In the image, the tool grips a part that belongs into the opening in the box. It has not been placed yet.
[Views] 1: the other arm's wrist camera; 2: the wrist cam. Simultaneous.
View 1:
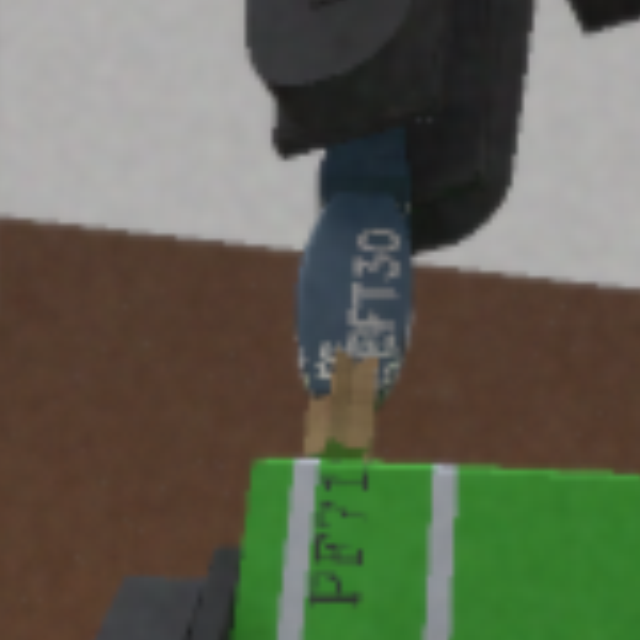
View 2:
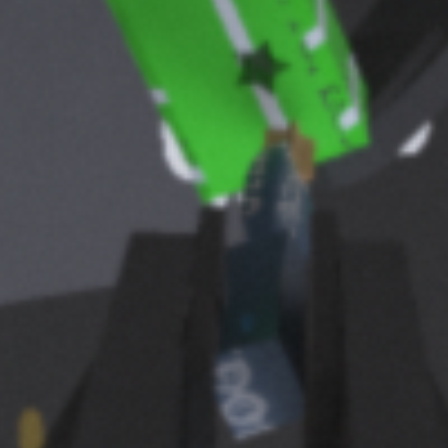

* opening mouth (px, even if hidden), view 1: [435, 508]
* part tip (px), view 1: [341, 458]
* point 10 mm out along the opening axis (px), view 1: [441, 391]
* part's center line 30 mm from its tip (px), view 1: [367, 156]
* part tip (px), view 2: [289, 141]
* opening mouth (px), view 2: [259, 67]
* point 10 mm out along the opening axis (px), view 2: [256, 109]
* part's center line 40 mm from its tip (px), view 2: [257, 380]
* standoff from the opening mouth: 3.5 mm
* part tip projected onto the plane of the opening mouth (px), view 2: [289, 125]
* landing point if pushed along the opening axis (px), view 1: [337, 501]
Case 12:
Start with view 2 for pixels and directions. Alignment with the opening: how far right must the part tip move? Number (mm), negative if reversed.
-3.1
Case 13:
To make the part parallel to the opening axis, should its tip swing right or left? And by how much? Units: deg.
left, 2.6°
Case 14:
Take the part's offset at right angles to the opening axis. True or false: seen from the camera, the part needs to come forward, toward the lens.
True
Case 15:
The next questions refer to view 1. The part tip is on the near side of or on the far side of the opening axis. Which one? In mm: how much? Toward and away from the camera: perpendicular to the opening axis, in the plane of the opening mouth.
0.0 mm
